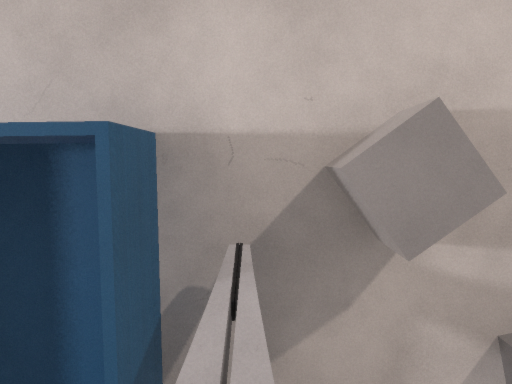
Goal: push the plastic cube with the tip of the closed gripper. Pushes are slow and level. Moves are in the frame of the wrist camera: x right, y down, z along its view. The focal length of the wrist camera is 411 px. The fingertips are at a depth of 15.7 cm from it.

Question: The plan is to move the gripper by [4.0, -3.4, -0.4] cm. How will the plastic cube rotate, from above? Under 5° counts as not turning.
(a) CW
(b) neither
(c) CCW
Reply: a

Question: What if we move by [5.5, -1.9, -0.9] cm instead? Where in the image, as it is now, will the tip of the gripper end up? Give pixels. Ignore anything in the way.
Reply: [392, 202]

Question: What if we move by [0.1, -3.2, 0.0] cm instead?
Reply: [242, 168]
